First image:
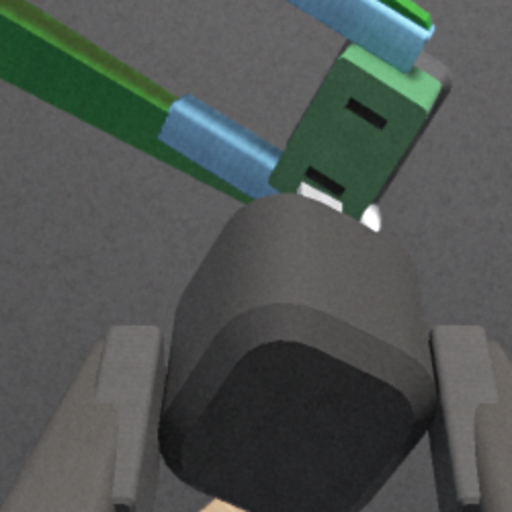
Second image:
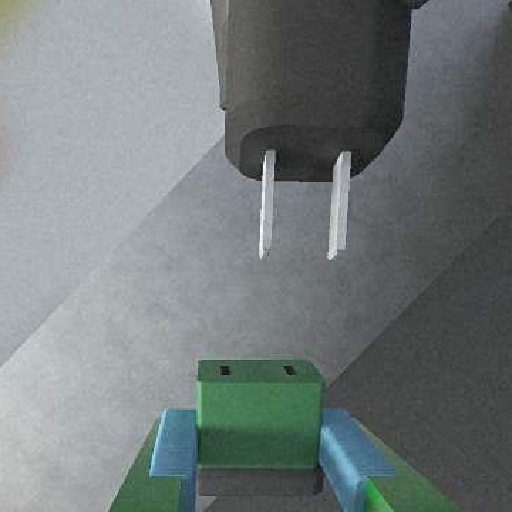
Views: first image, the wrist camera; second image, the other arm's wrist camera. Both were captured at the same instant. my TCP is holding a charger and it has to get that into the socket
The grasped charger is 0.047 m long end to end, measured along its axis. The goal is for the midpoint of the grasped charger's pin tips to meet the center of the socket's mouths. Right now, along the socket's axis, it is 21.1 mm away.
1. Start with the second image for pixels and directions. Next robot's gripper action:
Tilt the charger's rear end 16 deg nearer to the camera, pivoting on its leading end. Move the charger 6.6 mm to the left and 1.5 mm nearer to the camera. Then slide it straight in.
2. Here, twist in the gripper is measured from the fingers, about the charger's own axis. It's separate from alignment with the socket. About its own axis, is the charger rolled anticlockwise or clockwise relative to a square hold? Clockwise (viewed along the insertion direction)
clockwise
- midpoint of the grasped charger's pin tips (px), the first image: (296, 230)
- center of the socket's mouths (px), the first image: (345, 148)
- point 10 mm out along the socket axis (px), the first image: (332, 167)
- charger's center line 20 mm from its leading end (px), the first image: (296, 307)
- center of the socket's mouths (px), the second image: (258, 370)
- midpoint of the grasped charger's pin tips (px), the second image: (300, 255)
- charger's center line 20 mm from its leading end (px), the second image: (306, 135)
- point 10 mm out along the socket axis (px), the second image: (260, 318)
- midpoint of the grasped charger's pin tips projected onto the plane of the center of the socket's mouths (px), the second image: (291, 369)
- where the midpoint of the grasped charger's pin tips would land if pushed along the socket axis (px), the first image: (326, 185)
